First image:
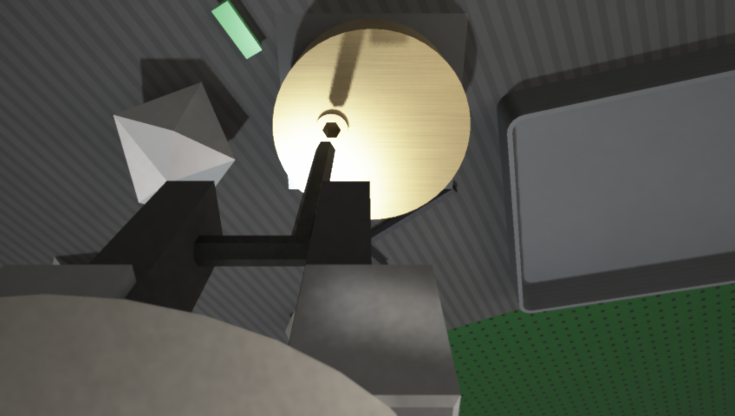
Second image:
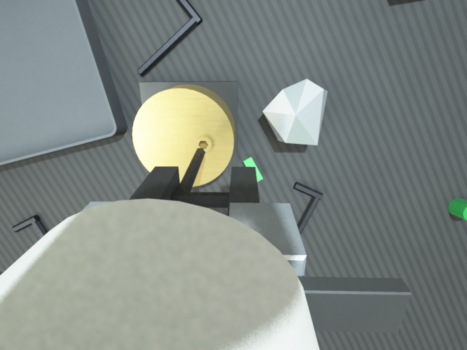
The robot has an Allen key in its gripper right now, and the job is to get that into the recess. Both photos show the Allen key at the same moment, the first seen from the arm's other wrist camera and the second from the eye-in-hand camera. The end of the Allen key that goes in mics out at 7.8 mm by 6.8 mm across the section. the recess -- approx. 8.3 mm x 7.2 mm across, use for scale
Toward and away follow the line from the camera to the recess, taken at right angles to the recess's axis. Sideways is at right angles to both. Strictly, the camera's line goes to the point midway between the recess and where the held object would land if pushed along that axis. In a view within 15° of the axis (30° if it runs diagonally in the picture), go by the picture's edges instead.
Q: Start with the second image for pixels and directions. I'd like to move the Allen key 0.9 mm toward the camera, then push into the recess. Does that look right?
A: Not yet. That move goes the wrong way. Shift the Allen key 0.9 mm away from the camera. Then guide it straight in.
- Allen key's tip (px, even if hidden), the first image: x=325, y=149
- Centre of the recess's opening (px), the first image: x=331, y=130
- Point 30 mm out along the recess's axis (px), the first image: x=326, y=156
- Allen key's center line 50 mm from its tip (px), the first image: x=312, y=207
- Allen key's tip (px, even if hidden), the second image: x=200, y=152
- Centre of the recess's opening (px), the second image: x=203, y=144
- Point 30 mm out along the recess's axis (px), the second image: x=197, y=156
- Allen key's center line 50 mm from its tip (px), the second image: x=188, y=179
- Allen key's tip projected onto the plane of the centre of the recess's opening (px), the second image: x=204, y=144
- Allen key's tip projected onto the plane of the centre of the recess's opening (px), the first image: x=329, y=131
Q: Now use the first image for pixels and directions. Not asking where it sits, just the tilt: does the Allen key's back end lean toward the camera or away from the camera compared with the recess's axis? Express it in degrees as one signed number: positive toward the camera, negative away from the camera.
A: 0.7
